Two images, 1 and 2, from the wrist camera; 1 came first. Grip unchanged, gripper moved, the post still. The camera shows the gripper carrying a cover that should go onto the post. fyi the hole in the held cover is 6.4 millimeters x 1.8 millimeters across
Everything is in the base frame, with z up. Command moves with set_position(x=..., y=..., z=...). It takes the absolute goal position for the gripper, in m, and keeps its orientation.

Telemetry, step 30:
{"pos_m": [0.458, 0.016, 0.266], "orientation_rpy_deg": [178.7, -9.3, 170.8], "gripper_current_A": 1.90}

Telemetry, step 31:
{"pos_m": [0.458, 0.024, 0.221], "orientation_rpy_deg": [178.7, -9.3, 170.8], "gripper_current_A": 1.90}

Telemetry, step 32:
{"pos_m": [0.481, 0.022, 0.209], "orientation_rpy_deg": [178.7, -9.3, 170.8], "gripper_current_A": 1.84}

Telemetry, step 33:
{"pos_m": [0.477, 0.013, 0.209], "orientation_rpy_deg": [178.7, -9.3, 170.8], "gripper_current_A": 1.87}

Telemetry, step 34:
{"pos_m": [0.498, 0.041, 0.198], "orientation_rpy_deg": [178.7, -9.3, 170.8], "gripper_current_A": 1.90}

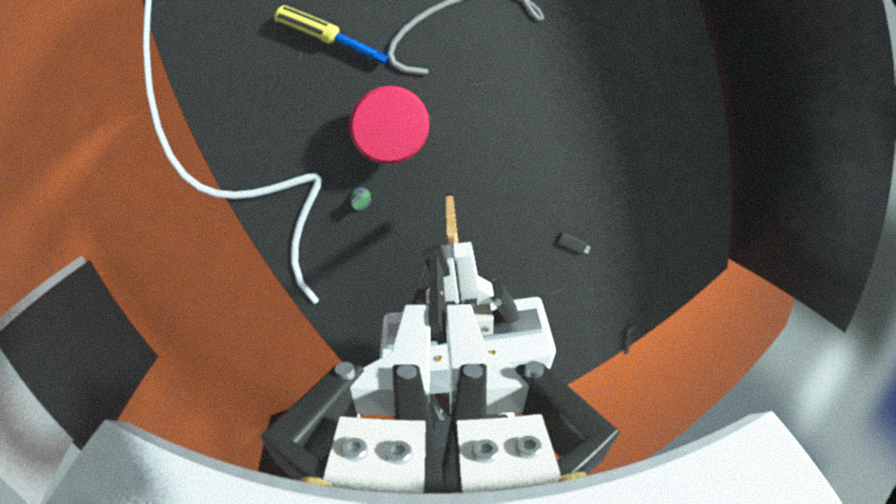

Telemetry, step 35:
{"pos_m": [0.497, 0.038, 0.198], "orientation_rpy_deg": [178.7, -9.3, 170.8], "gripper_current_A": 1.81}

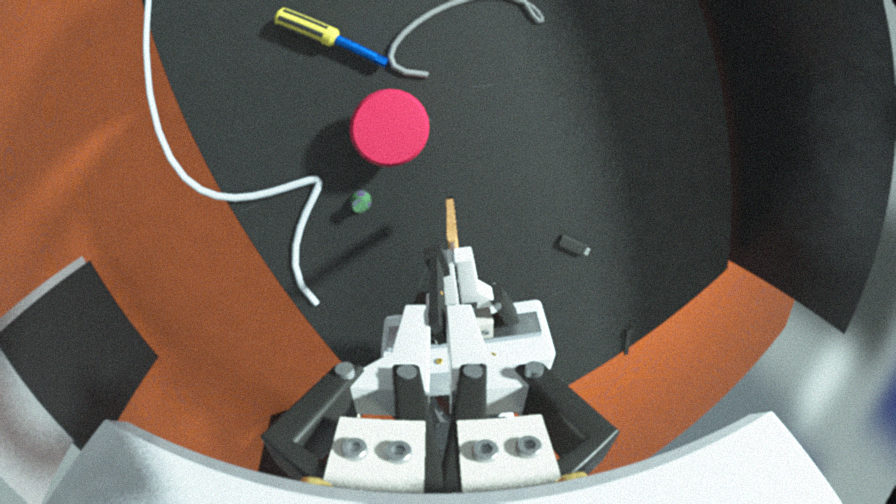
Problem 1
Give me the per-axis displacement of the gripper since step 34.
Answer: [-0.001, -0.003, 0.000]

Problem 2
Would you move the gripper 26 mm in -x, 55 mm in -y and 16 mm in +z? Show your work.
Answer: Now at [0.497, 0.038, 0.198]
Move by [-0.026, -0.055, 0.016]
x: 0.497 - 0.026 = 0.471
y: 0.038 - 0.055 = -0.017
z: 0.198 + 0.016 = 0.214
Answer: set_position(x=0.471, y=-0.017, z=0.214)

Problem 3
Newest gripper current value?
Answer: 1.81 A
